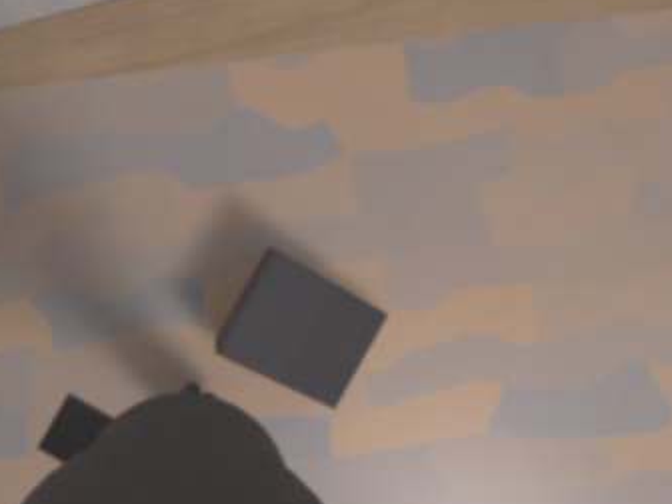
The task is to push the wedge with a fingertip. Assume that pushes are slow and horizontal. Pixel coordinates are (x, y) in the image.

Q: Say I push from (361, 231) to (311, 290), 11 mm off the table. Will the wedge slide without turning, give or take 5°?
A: Yes
